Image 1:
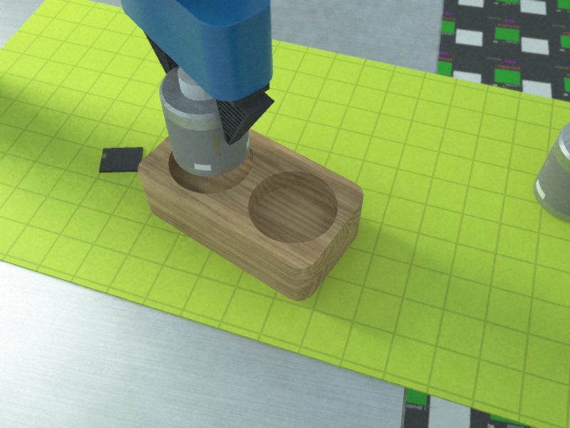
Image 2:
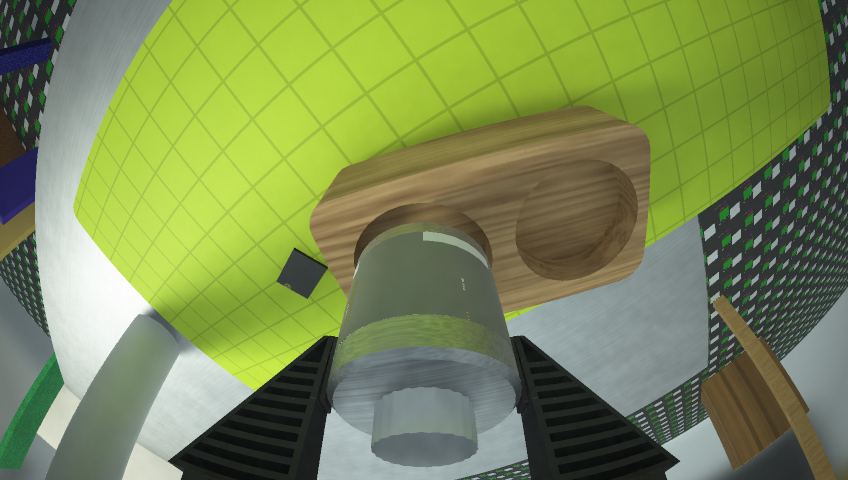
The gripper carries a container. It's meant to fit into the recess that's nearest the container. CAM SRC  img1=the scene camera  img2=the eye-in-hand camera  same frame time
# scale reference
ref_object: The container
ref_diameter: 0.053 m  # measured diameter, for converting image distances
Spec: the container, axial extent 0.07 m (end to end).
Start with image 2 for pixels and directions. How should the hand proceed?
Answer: It's lined up and straight, so slide it straight in.
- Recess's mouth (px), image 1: [210, 160]
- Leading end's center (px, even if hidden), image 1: [211, 148]
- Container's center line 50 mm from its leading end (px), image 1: [203, 94]
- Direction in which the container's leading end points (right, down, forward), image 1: [0.00, 0.58, 0.82]
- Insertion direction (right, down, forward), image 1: [0.01, 0.58, 0.81]
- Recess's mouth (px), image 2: [423, 266]
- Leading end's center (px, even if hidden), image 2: [423, 278]
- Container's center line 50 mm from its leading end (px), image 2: [424, 388]
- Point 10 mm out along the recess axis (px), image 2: [423, 281]
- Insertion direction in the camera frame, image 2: [0.00, -0.53, 0.85]
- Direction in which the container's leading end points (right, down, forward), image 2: [-0.01, -0.53, 0.85]
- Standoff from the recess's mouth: 10.7 mm
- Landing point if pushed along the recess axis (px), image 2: [423, 262]
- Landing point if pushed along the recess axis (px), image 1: [213, 158]
